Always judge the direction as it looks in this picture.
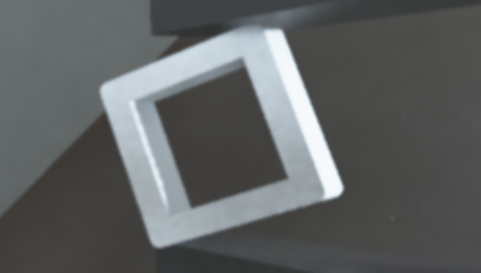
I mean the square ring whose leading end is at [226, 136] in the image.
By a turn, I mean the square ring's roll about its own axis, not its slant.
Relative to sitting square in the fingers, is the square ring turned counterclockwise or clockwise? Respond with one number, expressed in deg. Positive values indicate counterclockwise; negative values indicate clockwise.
19
